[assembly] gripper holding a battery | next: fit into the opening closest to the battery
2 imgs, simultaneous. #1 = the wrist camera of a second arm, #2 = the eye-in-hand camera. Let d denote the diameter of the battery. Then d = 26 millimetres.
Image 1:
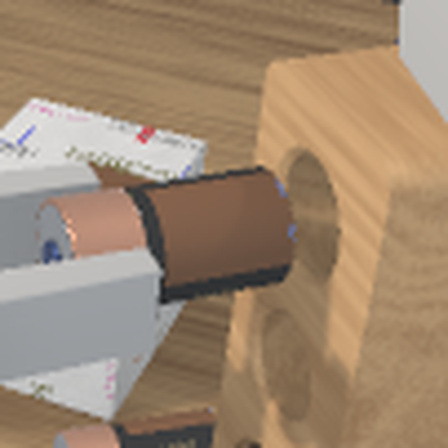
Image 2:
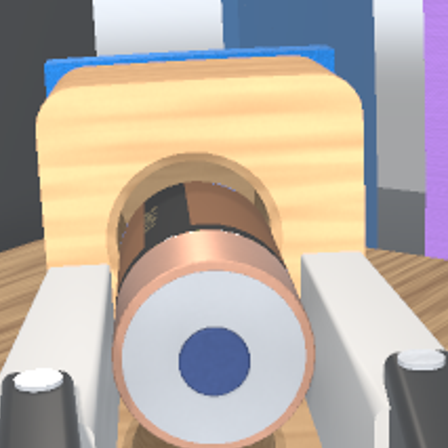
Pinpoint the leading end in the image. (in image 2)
(197, 256)

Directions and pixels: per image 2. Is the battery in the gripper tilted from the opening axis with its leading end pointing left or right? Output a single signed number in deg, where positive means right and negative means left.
0

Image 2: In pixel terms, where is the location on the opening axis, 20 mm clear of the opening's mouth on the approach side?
(199, 270)

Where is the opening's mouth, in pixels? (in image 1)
(305, 216)

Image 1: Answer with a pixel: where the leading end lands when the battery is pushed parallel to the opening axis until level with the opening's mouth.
(305, 218)

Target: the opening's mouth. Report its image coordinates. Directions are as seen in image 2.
(194, 239)

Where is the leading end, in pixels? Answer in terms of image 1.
(268, 224)

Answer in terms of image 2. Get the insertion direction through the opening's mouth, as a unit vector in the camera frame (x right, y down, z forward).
[0.03, -0.33, 0.94]

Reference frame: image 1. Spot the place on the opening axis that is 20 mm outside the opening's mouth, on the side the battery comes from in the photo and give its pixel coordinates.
(225, 230)

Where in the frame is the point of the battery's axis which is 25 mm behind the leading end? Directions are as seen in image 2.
(204, 301)

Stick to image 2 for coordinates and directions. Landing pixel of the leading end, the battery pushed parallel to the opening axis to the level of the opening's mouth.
(194, 242)

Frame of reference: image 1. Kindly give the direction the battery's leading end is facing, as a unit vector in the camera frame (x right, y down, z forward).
[0.97, -0.10, 0.24]
